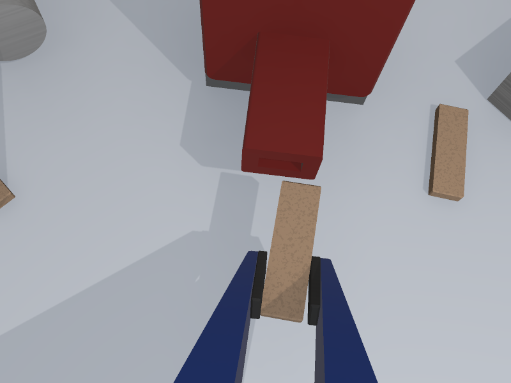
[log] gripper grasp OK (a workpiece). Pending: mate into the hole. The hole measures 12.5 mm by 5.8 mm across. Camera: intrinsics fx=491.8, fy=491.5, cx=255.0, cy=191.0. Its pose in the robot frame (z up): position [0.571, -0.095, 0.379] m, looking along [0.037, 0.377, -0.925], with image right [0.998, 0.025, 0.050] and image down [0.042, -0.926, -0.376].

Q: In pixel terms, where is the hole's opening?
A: (280, 164)

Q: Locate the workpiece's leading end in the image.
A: (301, 185)

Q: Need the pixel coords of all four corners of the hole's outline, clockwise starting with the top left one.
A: (258, 157), (303, 163), (300, 171), (257, 166)

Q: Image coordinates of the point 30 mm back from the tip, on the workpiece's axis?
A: (284, 291)

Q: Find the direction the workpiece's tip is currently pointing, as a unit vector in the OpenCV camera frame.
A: [0.17, -0.92, 0.35]

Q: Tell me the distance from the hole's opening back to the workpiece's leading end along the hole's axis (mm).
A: 5.5 mm

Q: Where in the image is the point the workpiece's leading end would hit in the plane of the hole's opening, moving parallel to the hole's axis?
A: (302, 167)

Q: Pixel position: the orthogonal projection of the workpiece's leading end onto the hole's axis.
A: (278, 182)

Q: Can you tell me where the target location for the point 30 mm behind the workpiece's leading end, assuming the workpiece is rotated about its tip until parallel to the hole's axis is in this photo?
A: (292, 292)

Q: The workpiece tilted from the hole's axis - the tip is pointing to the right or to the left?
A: right

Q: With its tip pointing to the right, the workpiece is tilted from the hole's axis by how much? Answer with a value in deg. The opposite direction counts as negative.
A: 4

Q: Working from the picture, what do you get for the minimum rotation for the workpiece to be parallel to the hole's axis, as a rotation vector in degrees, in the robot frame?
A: [-2, 0, 4]

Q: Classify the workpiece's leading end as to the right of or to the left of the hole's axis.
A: right

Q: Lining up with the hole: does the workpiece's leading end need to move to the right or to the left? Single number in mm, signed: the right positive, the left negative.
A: -6.5

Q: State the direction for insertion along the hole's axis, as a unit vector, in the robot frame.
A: [0.08, 1.00, 0.00]

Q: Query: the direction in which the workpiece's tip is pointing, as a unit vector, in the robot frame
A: [0.15, 0.99, 0.03]

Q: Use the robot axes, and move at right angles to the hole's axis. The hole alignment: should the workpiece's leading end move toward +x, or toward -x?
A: -x

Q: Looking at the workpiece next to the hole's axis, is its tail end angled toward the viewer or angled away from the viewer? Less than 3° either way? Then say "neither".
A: neither
